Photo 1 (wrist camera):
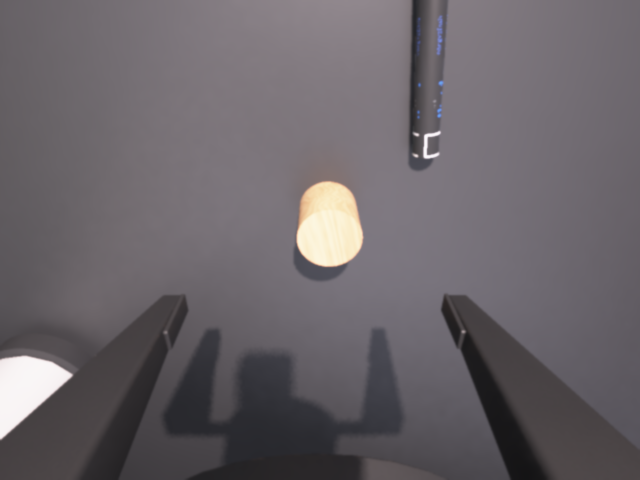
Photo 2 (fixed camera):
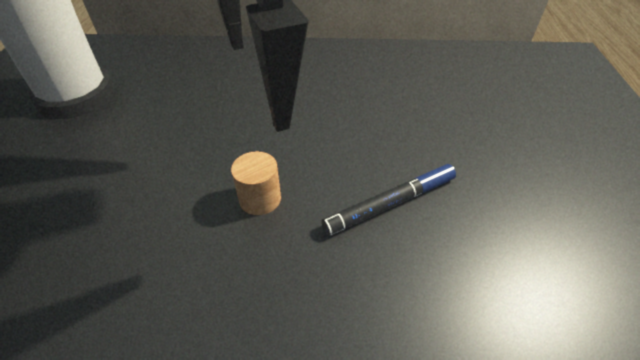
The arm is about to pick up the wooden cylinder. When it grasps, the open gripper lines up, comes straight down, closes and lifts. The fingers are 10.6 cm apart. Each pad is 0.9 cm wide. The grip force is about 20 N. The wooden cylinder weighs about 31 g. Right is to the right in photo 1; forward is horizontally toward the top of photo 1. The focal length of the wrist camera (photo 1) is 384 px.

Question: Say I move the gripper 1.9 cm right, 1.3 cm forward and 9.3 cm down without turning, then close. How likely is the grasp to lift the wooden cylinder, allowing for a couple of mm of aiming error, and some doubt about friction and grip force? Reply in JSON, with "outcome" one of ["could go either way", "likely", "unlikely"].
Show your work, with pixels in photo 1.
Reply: Open fingertips: [258, 185] and [432, 186]
Their height above the table: 2.6 cm
Way in: clear.
Between the pads: nothing. They close 0.4 cm to the side of it.
Answer: {"outcome": "unlikely"}
